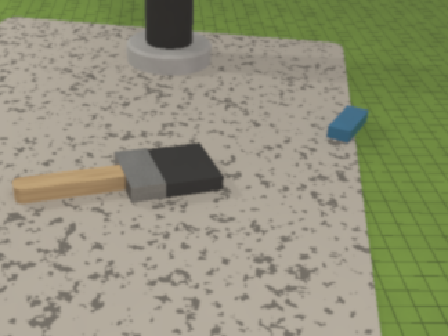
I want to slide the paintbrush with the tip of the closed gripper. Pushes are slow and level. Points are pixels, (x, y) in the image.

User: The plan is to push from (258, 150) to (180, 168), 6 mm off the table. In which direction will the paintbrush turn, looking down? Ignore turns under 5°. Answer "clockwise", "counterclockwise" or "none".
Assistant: none
